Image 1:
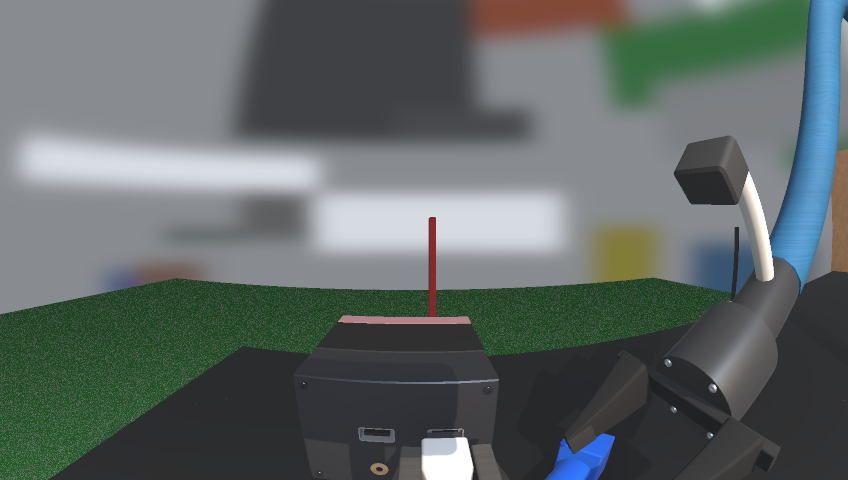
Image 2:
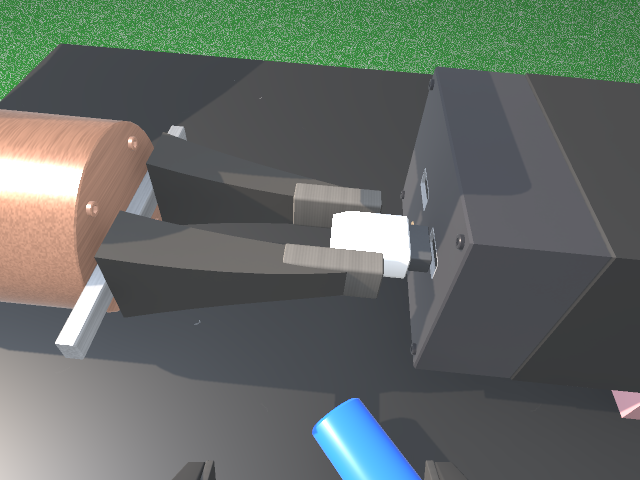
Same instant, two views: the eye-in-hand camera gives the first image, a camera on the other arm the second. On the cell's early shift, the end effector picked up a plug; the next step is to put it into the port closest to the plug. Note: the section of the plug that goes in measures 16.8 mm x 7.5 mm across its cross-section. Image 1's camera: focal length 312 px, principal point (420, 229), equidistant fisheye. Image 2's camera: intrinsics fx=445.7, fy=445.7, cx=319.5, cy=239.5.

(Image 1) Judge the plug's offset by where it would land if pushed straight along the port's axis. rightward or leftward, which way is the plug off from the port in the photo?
leftward
